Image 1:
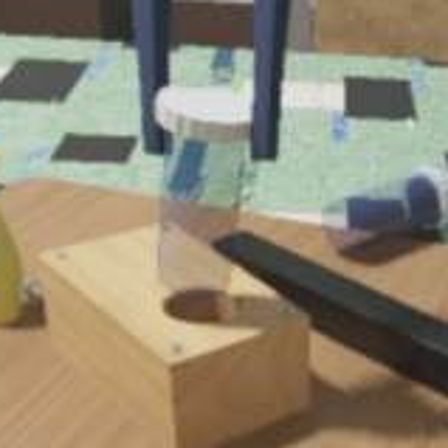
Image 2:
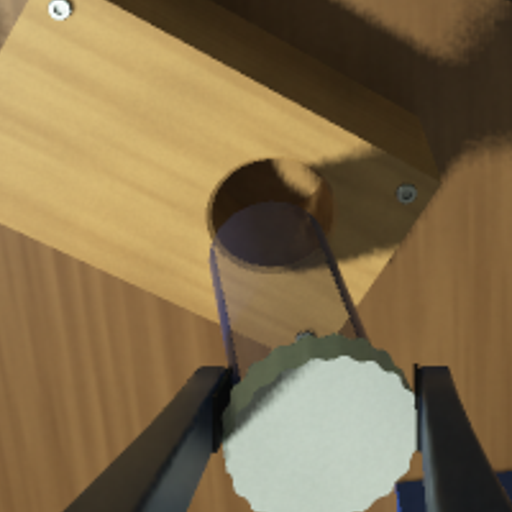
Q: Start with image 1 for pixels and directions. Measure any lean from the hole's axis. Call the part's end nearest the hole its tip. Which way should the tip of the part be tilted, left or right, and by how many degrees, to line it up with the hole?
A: Right, 7 degrees
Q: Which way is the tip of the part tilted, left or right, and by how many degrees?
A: Left, 7 degrees
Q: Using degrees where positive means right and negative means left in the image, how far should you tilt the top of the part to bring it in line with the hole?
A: -7°
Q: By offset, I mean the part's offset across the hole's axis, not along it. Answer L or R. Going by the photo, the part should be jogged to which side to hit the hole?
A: R
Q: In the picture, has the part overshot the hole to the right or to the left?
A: It has overshot to the left.
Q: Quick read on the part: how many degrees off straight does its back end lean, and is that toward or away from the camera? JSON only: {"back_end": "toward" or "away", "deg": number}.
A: {"back_end": "toward", "deg": 2}
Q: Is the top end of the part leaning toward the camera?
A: Yes
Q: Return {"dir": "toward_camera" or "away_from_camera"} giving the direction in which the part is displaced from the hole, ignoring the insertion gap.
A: {"dir": "toward_camera"}
